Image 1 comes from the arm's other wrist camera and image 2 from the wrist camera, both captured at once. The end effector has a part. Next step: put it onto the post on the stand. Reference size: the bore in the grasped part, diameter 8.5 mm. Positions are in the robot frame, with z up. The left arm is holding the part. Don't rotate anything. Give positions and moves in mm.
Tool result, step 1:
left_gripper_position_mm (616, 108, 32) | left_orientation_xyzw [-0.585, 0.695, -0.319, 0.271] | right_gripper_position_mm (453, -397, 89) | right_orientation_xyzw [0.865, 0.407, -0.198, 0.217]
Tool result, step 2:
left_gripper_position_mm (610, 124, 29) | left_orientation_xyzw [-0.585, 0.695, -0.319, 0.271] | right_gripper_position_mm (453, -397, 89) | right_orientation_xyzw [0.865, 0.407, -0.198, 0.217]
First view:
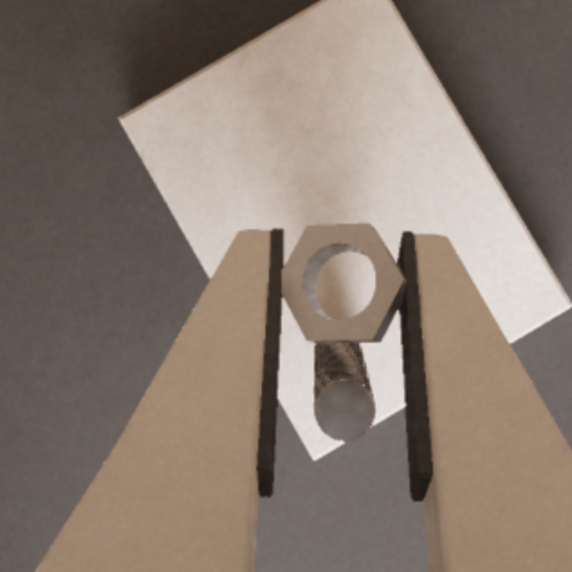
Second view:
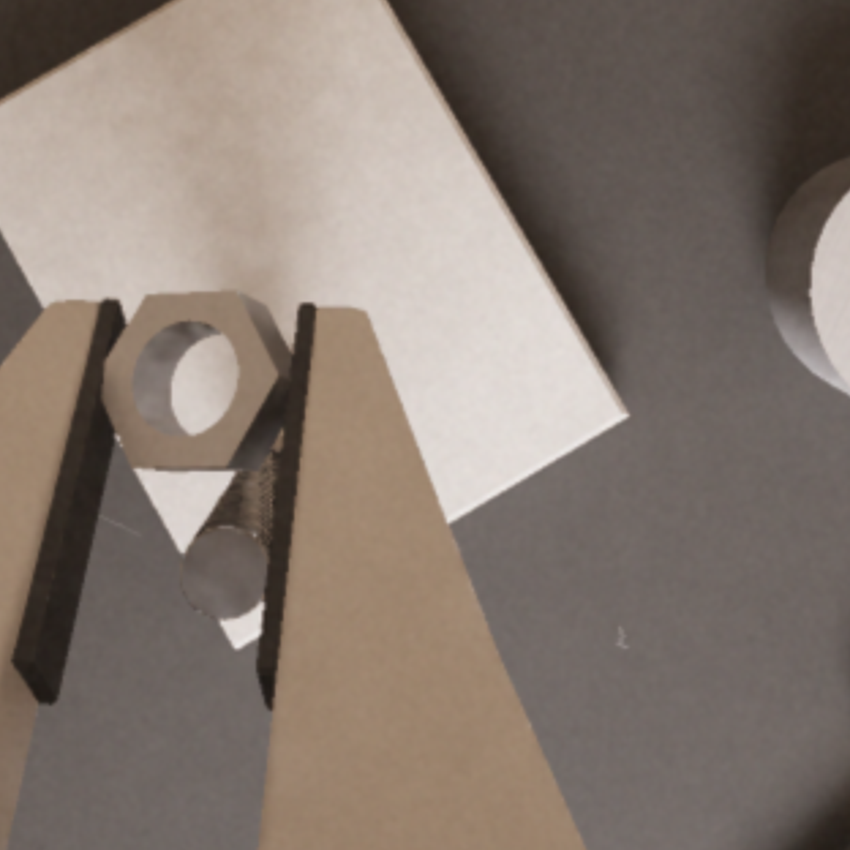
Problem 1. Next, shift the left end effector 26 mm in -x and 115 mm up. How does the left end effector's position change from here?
(-26, 0, 115)
